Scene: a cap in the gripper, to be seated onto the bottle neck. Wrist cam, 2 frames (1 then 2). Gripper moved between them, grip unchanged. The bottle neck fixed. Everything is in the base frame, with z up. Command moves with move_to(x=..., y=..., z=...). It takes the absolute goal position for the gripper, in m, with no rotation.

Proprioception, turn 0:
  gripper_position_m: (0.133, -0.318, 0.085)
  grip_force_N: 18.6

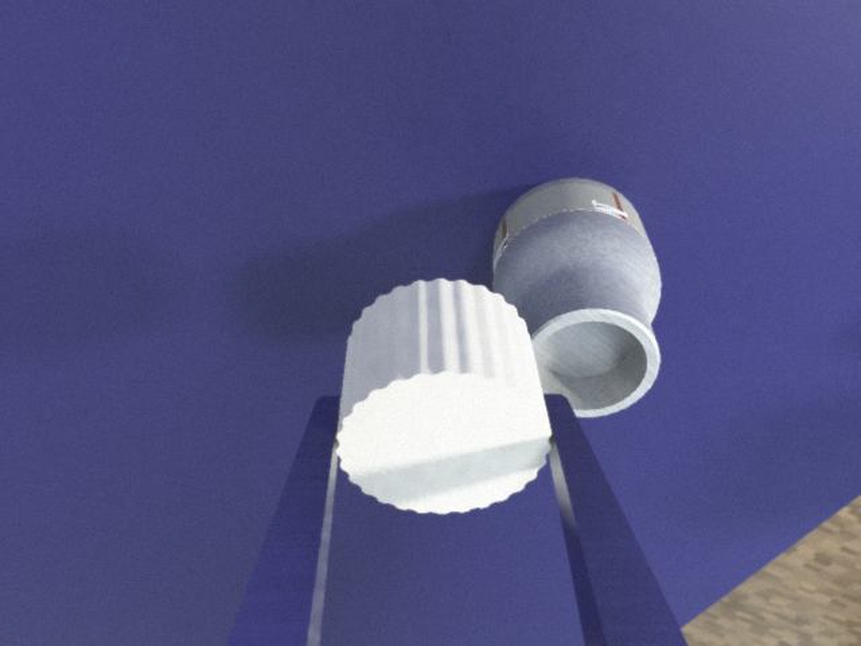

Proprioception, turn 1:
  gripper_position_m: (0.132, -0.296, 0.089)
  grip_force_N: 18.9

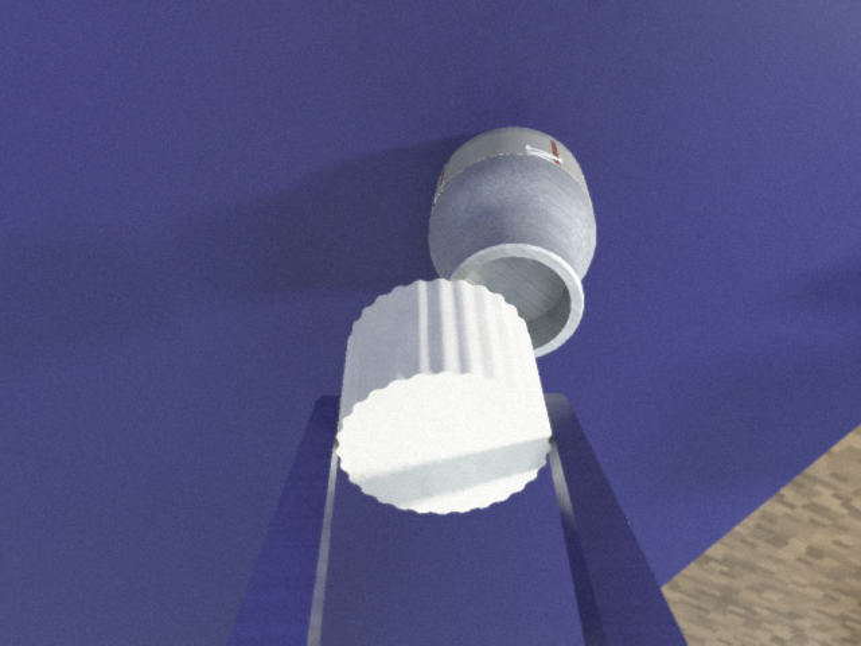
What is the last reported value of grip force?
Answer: 18.9 N
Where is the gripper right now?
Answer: (0.132, -0.296, 0.089)
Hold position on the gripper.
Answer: move_to(x=0.132, y=-0.296, z=0.089)
